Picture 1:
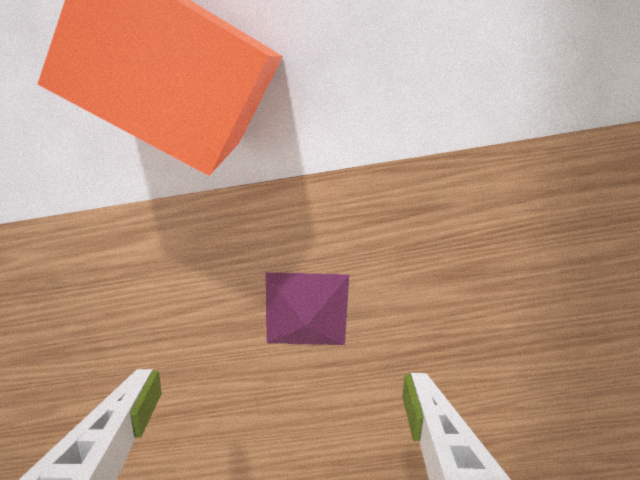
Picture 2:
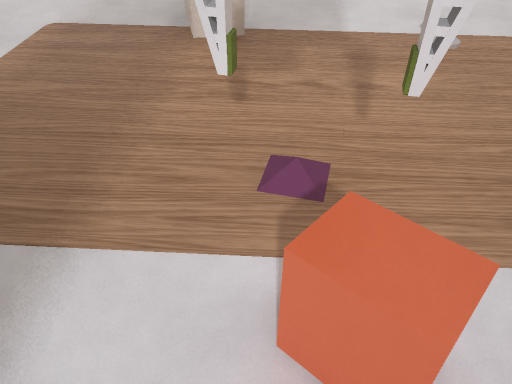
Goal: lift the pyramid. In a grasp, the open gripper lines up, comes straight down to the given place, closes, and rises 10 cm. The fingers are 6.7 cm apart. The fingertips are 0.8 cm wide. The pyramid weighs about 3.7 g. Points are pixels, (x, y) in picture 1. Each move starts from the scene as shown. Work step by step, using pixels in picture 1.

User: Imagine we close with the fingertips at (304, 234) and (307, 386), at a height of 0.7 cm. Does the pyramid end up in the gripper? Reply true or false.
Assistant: Way in: clear.
The fingers overlap it by 0.5 cm from their tips.
They meet a corner or a slope.
That's too steep for friction to hold.
Answer: false

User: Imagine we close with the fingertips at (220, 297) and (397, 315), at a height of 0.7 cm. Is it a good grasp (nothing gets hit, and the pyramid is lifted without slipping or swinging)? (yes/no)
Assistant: Way in: clear.
The fingers overlap it by 0.3 cm from their tips.
They meet a corner or a slope.
That's too steep for friction to hold.
Answer: no
